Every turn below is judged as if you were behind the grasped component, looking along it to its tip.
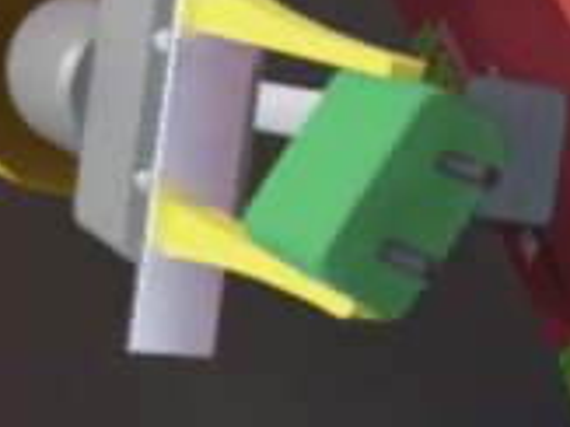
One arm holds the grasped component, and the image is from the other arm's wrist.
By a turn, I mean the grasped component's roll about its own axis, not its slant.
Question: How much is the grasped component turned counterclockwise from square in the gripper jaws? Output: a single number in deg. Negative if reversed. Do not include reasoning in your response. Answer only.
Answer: 27

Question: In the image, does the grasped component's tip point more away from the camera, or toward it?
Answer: toward
